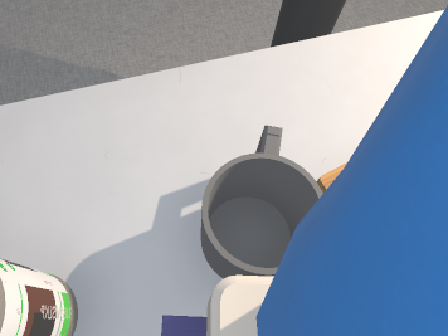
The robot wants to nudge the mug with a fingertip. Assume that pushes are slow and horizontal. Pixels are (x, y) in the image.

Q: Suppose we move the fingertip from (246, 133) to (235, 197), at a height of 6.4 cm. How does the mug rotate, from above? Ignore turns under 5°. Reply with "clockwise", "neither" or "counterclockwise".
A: counterclockwise
